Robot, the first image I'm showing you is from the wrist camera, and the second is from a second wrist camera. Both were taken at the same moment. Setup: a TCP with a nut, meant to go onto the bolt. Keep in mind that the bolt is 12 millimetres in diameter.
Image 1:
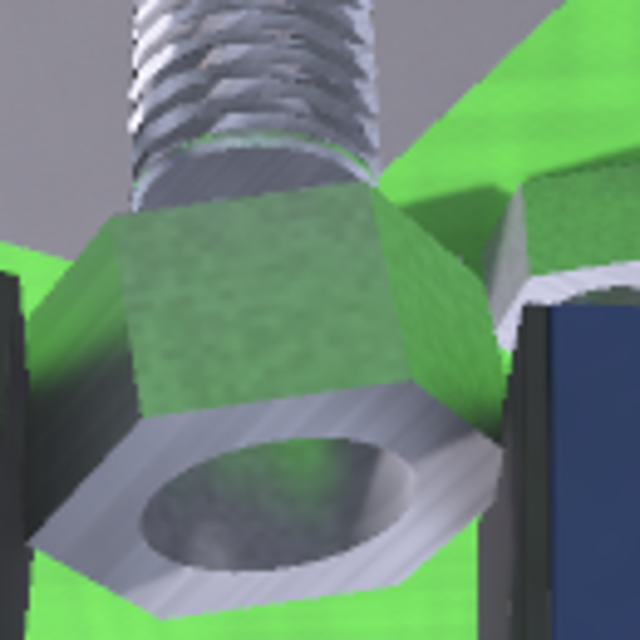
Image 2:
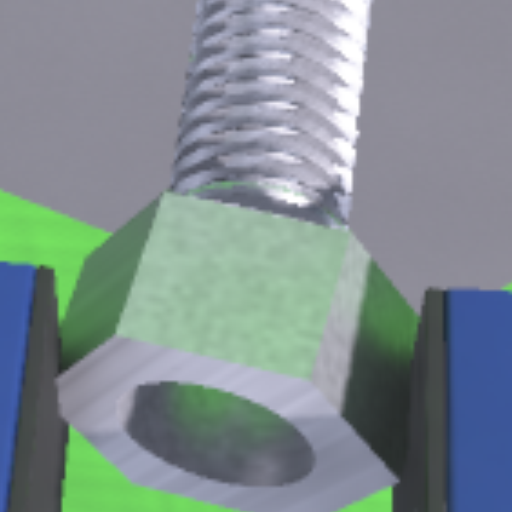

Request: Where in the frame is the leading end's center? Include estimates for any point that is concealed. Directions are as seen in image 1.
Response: (241, 309)

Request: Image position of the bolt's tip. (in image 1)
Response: (256, 212)

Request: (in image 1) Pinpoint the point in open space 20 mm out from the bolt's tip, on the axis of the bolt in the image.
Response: (263, 611)

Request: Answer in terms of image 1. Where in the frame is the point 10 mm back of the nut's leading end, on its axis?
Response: (277, 503)

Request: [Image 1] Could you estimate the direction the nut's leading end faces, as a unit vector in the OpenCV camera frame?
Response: [-0.12, -0.81, 0.57]

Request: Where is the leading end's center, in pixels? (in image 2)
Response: (258, 292)

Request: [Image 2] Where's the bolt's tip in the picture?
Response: (253, 241)

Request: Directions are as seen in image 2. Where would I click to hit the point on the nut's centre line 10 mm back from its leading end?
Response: (215, 433)

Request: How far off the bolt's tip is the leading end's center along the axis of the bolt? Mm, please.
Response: 4.5 mm

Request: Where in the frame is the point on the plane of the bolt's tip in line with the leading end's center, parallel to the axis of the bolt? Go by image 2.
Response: (265, 231)

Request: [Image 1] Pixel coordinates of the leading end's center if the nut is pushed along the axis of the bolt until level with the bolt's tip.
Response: (239, 227)

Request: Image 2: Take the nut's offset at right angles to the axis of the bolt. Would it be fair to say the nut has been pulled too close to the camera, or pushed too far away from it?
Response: pulled

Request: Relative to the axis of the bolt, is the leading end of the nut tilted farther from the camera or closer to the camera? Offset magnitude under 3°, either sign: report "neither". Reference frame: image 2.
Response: neither
